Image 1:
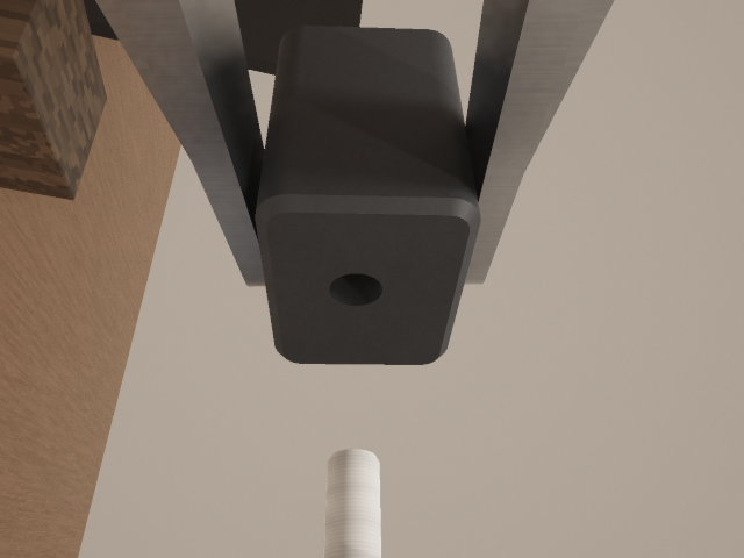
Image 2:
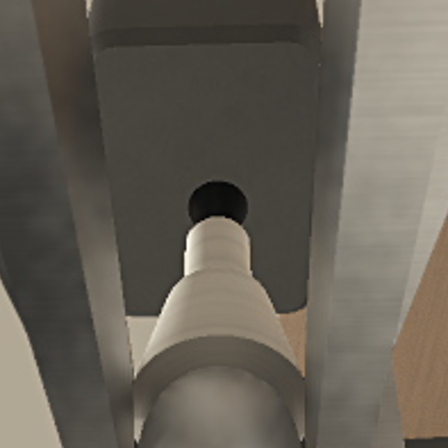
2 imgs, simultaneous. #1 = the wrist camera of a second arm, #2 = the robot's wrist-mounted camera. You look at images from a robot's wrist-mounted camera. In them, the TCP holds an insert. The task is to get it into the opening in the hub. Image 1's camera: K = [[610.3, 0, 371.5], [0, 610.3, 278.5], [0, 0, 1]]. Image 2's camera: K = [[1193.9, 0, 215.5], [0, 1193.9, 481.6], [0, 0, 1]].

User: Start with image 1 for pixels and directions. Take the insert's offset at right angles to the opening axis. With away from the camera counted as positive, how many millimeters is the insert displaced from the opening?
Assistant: 8 mm

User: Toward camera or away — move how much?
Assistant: 8 mm toward the camera.
